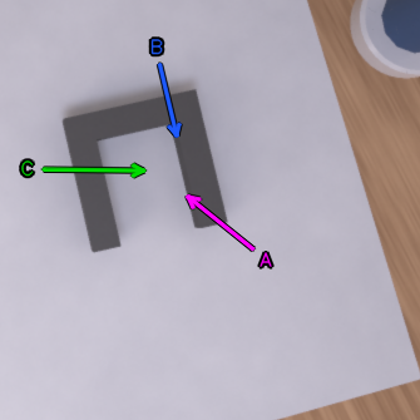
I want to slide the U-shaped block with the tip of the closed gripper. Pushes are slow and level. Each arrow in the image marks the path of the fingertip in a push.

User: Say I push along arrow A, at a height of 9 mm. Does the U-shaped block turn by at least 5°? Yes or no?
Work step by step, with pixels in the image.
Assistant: The push goes from [252, 248] to [188, 196].
In the image, it goes mostly left.
The center of mass is at [140, 158].
The push's line passes through the center of mass.
Pushing left, through the center of mass, slides it with almost no turn.
Answer: No
